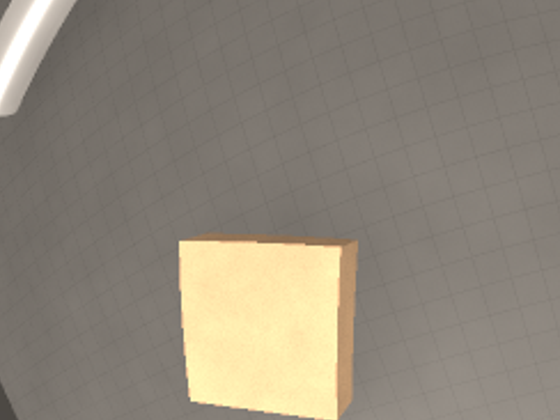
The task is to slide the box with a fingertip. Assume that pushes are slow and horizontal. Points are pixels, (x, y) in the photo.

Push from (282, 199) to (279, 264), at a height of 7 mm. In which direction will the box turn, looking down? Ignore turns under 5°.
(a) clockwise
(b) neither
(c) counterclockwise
b
